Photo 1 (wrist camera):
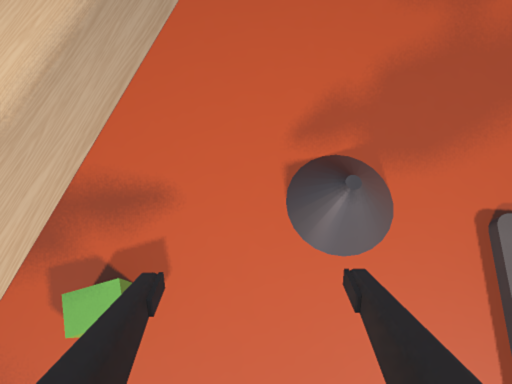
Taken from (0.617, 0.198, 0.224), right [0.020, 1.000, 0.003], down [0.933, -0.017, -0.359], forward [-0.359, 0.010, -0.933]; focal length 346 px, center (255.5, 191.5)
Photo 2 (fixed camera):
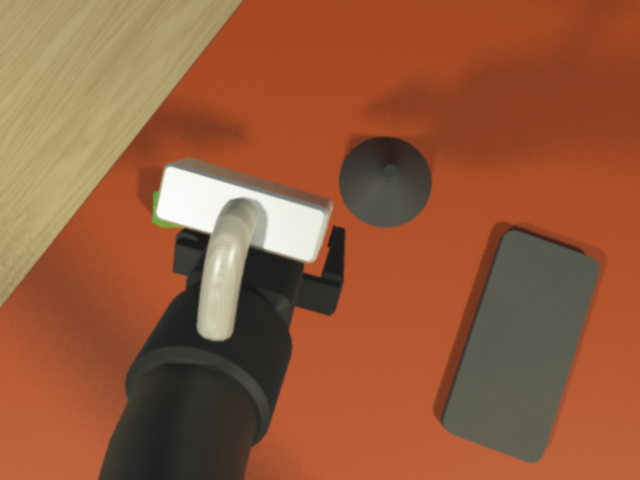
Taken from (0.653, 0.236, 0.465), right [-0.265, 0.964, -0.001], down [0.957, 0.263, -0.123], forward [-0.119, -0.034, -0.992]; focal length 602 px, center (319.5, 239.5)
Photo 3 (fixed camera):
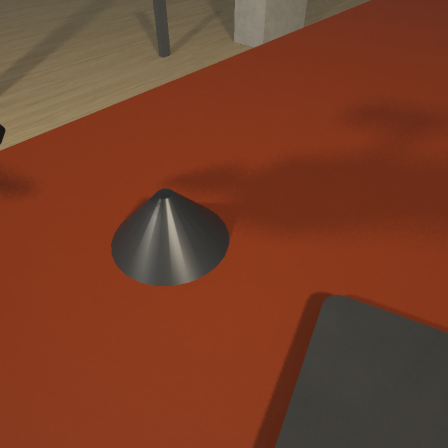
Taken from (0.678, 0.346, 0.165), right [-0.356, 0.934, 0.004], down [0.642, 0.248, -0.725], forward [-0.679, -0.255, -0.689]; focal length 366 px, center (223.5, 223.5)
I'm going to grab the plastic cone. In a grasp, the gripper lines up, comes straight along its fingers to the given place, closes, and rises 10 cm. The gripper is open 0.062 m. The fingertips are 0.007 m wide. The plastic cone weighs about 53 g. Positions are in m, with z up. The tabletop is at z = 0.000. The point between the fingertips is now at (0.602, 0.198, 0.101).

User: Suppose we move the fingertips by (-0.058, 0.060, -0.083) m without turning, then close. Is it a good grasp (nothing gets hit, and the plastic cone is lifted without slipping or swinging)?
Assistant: No.

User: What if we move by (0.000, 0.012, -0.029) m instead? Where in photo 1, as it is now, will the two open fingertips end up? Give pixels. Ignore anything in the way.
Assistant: (209, 287) and (354, 284)

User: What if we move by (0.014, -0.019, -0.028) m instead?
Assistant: (132, 324) and (284, 321)

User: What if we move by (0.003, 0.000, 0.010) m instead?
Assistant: (156, 286) and (351, 282)

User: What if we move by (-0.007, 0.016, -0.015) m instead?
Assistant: (215, 265) and (371, 262)

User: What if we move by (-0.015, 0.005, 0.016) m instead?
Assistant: (171, 225) and (364, 222)

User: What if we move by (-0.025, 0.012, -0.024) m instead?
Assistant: (209, 226) and (350, 224)

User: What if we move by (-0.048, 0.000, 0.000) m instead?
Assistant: (173, 155) and (329, 153)

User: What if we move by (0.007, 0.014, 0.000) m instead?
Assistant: (205, 299) and (387, 296)
